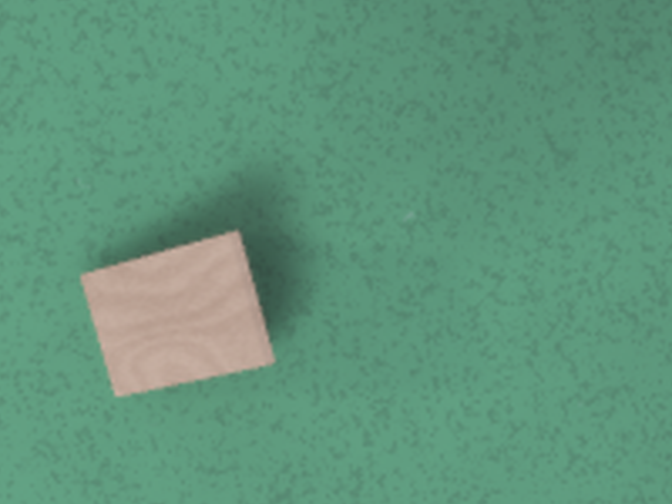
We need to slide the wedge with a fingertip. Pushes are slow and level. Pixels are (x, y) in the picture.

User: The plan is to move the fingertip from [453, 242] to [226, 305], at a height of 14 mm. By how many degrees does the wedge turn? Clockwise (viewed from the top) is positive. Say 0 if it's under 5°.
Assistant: 0
